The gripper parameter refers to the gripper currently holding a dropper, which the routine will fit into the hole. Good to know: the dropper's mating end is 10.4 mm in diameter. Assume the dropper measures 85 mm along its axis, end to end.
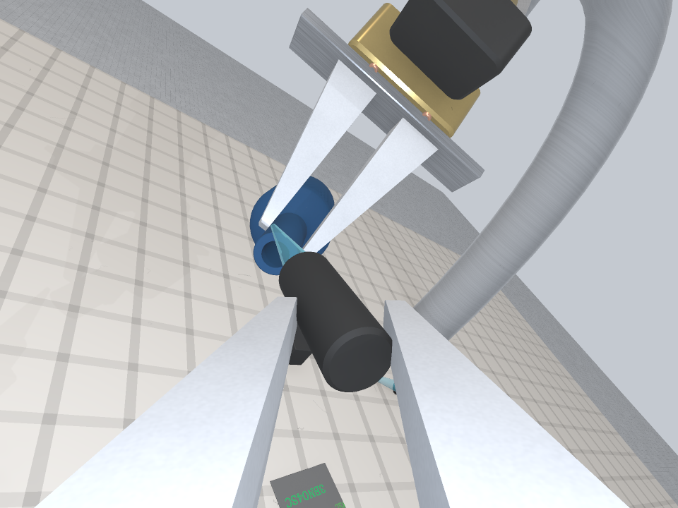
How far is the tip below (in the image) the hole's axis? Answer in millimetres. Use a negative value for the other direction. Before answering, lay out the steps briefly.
Tip at [273, 226], hole at [275, 254]
Gap along the axis ≈ 1.9 mm
Pushed straight in, it lands at [274, 225]
Its miss has a component of 29.2 px toward the top of the picture
Scale that way ≈ 2.55 px/mm
Offset = 29.2 / 2.55 = 11.5 mm
So: -11.5
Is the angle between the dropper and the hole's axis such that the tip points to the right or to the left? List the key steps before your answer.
Tip at [273, 226]
50 mm back along its center line: [311, 285]
If it were straight, that would be at [242, 265]
The difference has a component of 65.4 px to the right
At about 3.79 px/mm, that's 65.4 / 3.79 = 17.3 mm
Its tail end leans asin(17.3 / 50) = 20° that way, so its tip points to the left
So: left
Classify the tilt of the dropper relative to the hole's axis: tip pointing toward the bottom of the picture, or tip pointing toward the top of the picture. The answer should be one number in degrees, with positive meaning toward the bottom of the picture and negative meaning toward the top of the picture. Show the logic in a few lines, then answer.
Tip at [273, 226]
50 mm back along its center line: [311, 285]
If it were straight, that would be at [242, 265]
The difference has a component of 24.2 px toward the bottom of the picture
At about 3.61 px/mm, that's 24.2 / 3.61 = 6.7 mm
Its tail end leans asin(6.7 / 50) = 8° that way, so its tip points toward the top of the picture
So: -8
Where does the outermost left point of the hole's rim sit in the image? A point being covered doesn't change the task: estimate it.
[261, 254]
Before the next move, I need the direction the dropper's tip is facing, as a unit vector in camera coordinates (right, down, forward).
[-0.34, -0.38, 0.86]
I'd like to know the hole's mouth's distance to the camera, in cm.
16.2 cm
